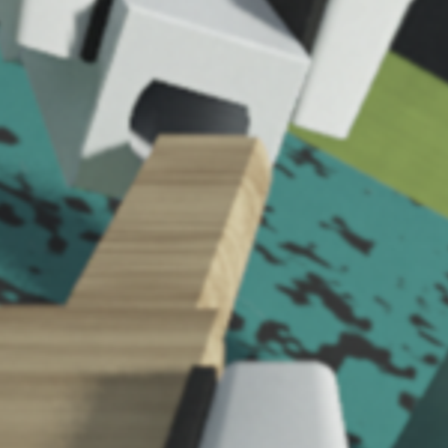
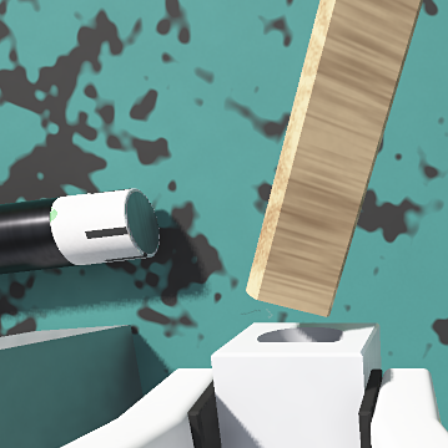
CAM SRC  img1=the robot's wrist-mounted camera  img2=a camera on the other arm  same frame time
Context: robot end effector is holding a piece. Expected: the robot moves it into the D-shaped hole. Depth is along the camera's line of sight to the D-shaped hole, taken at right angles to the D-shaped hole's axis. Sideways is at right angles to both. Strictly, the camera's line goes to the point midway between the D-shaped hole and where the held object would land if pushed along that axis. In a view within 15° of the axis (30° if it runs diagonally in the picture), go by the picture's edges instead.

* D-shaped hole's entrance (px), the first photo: (190, 124)
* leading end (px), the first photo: (210, 169)
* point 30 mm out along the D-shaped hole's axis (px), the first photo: (257, 248)
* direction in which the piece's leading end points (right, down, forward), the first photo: [0.02, -0.44, 0.90]
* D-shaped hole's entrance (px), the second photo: (302, 336)
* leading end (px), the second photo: (288, 301)
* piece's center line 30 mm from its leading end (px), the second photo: (348, 86)
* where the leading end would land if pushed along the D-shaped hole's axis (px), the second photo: (291, 332)
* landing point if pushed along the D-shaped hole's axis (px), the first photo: (201, 152)

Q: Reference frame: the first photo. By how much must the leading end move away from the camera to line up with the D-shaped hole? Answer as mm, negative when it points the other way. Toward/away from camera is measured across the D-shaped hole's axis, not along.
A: -3.3

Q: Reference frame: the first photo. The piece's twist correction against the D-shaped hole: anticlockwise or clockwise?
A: The twist correction is clockwise.

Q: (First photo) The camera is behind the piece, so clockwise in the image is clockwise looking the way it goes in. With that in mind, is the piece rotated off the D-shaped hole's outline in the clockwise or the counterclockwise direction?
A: It's rotated off in the counterclockwise direction.

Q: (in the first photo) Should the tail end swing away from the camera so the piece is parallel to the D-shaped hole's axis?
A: yes

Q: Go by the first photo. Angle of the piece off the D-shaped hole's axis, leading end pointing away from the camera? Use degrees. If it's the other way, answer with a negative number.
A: 14

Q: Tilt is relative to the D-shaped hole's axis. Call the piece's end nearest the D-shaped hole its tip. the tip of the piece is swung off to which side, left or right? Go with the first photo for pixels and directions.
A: right

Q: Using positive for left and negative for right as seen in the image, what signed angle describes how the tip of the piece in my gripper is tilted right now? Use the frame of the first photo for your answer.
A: -14°

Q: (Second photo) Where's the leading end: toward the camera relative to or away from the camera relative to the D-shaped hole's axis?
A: away

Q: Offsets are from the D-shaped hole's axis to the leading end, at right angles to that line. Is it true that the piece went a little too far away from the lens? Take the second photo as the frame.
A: Yes
